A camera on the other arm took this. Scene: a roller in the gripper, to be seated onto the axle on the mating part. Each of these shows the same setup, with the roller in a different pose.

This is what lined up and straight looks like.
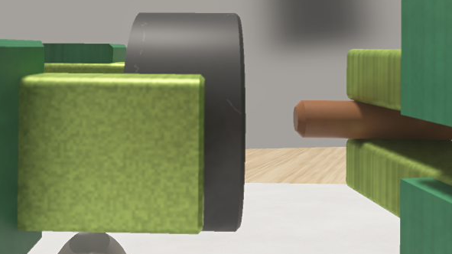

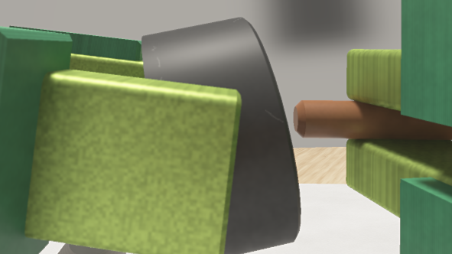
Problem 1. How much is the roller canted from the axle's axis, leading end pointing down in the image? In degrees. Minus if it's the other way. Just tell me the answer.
-12

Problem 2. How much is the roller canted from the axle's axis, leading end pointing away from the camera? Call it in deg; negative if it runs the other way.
3

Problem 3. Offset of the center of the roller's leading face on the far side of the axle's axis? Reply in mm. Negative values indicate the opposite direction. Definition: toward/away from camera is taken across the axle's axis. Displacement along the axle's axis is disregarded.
-4

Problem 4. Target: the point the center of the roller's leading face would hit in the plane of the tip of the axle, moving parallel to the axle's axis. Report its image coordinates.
(299, 124)

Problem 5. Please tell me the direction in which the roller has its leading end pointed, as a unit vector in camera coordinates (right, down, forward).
[0.98, -0.19, 0.07]

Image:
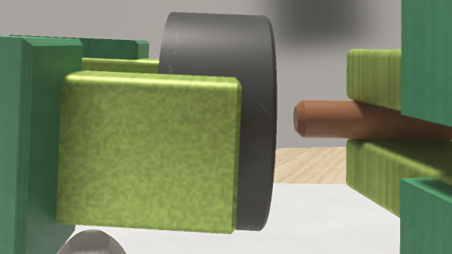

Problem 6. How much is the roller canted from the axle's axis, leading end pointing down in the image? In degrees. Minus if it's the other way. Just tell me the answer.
2

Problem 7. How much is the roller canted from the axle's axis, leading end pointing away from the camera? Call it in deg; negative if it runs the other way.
-1

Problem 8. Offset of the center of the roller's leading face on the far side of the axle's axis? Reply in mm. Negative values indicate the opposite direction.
1

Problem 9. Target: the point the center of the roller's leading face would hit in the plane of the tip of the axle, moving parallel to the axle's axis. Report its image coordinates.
(294, 119)

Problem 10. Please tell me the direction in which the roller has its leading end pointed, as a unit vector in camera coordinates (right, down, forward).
[1.00, 0.04, -0.04]

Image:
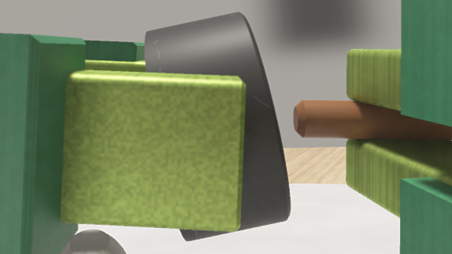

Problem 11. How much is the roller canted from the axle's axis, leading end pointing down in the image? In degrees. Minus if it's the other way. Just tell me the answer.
-12

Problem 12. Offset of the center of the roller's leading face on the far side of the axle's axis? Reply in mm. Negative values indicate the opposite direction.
2

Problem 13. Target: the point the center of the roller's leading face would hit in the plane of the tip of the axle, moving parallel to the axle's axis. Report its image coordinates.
(293, 112)

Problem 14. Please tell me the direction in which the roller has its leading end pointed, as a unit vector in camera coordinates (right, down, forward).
[0.98, -0.21, 0.00]

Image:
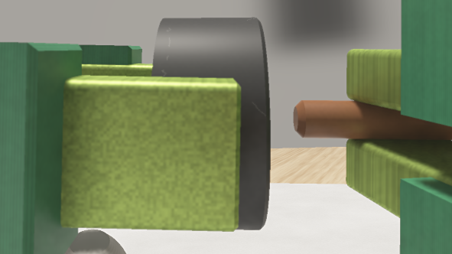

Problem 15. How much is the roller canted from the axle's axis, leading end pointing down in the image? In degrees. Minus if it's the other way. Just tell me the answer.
-1

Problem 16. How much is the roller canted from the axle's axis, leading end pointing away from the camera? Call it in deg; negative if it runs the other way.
-1

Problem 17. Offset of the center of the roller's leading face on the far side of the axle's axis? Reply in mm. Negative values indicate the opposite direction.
3

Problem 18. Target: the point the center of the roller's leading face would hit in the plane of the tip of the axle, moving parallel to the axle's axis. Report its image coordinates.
(293, 119)

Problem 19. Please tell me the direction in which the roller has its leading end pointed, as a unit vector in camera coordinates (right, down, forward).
[1.00, -0.01, -0.04]

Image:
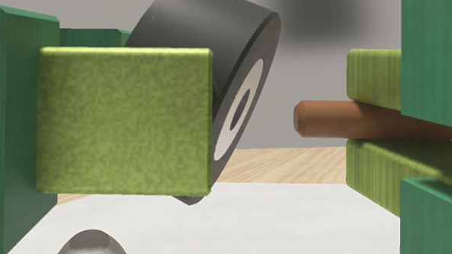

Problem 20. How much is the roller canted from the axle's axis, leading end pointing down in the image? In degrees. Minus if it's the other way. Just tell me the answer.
24

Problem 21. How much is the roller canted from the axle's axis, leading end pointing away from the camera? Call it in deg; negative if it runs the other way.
-13

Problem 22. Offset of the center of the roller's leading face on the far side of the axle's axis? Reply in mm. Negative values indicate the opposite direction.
1

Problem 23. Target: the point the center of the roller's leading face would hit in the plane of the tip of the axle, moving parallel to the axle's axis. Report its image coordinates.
(294, 110)

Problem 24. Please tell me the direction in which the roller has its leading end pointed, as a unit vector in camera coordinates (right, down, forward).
[0.88, 0.38, -0.29]

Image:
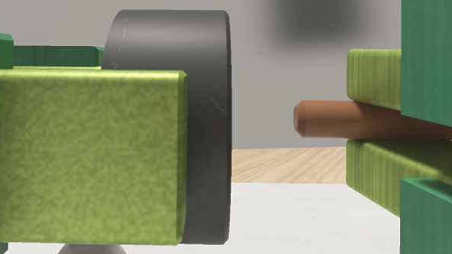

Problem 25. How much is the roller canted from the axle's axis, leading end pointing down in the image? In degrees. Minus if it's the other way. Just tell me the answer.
0

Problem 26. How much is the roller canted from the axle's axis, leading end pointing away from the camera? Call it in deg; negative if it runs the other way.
0

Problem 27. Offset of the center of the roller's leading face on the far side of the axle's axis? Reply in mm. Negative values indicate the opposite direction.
-6

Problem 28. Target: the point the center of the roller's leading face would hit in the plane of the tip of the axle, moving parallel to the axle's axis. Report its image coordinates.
(301, 123)

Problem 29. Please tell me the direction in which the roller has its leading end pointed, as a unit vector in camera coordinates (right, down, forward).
[1.00, 0.01, -0.02]

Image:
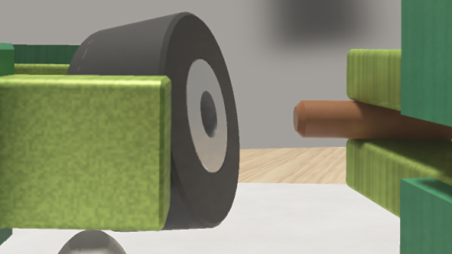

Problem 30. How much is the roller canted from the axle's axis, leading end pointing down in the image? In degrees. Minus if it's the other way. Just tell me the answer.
-8

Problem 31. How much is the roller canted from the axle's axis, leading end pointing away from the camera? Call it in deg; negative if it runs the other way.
-19

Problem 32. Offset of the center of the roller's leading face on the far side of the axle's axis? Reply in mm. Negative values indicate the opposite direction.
-1

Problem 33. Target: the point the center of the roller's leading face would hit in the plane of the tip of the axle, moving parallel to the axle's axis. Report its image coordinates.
(295, 115)

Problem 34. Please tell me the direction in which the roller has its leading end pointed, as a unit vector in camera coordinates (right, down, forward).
[0.93, -0.18, -0.33]
